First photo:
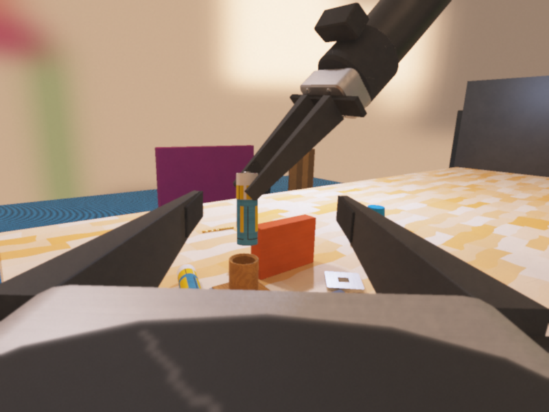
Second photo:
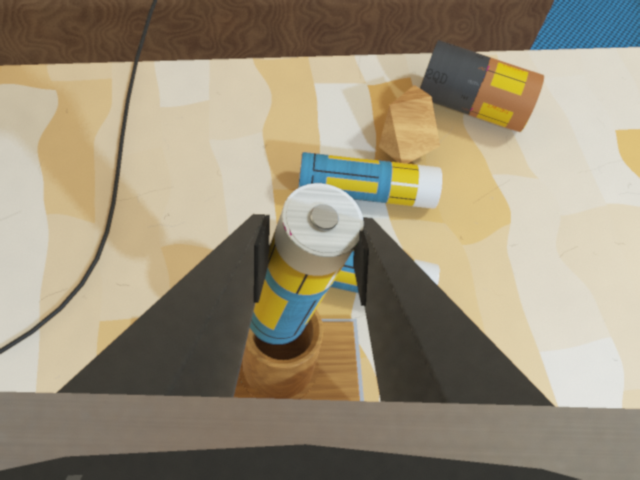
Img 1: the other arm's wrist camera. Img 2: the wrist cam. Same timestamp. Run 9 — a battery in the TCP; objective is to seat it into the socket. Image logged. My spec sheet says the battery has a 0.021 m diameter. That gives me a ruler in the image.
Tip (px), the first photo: [247, 243]
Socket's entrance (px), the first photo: [243, 258]
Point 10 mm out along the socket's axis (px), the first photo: [243, 249]
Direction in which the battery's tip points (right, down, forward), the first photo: [-0.01, 0.99, 0.10]
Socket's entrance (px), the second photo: [283, 328]
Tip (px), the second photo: [276, 315]
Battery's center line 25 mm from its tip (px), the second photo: [289, 287]
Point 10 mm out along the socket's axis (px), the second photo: [284, 317]
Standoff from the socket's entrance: 16.6 mm
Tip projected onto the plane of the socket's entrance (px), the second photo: [274, 333]
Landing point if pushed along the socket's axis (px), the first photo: [247, 259]

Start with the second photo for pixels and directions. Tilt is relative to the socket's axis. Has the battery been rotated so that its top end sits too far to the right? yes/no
yes

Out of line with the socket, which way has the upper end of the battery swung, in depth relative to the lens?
Toward the lens

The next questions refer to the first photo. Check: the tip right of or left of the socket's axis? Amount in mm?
3.3 mm right

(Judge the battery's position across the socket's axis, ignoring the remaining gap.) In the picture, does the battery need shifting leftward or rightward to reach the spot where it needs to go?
It needs shifting leftward.
